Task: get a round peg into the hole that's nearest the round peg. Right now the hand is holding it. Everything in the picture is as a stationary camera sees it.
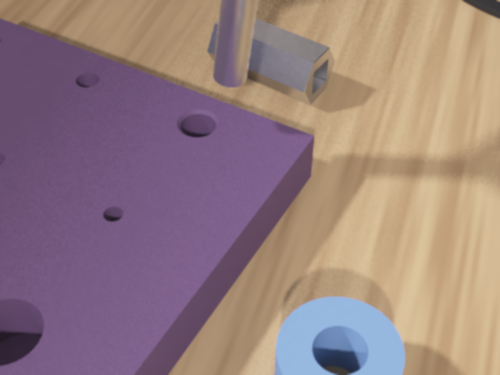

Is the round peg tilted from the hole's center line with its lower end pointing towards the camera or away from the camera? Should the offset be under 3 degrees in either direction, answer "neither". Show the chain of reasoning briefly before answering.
If it were straight, the round peg would be seen about 52° from end-on
It's seen about 51° from end-on
Its back end leans 52 - 51 = 1° towards the camera, so its lower end points away from the camera
Answer: neither
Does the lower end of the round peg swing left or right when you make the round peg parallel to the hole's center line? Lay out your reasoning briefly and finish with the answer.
Lower end at (229, 76)
20 mm back along its center line: (237, 18)
If it were straight, that would be at (228, 17)
The difference has a component of 8.7 px right
At about 3.72 px/mm, that's 8.7 / 3.72 = 2.3 mm
Its back end leans asin(2.3 / 20) = 7° that way, so its lower end points left
Answer: right
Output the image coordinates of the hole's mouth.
(197, 123)
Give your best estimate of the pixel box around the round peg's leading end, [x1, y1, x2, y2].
[212, 65, 246, 87]
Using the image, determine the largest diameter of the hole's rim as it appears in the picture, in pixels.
36
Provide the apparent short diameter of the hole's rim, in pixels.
24
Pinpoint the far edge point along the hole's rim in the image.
(197, 111)
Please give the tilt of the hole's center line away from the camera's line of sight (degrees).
49
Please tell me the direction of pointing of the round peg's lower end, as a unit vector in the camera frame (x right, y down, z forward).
[-0.12, 0.67, 0.73]
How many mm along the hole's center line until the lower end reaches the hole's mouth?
17.6 mm
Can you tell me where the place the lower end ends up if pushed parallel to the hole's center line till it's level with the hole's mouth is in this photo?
(231, 122)
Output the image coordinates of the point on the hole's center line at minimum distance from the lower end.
(194, 77)
